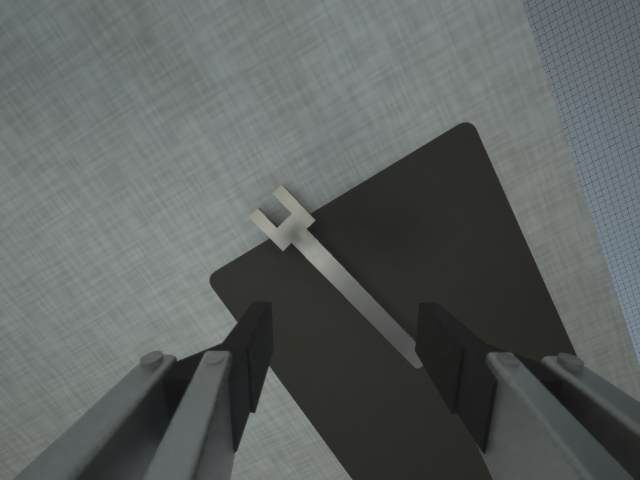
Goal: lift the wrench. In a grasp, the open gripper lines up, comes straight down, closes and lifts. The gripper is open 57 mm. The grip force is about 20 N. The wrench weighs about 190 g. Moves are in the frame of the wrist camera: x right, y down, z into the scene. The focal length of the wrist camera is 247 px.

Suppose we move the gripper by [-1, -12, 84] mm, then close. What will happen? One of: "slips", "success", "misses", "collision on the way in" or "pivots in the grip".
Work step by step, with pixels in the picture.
Open fingertips: [293, 269] and [370, 270]
Their height above the table: 6 mm
Way in: clear.
The fingers overlap it by 3 mm from their tips.
Width at the pads: 39 mm
Once gripped, the pads press on it head-on.
Weight: about 190 g
Center of mass: [342, 278], 11 mm horizontally from the middle of where it's gripped
The pads can hold that.
Answer: success

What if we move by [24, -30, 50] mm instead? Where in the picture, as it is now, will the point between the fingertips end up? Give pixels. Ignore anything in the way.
[376, 247]

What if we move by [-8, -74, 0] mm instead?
[324, 139]

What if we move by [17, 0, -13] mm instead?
[397, 340]

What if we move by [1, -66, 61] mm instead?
[336, 190]
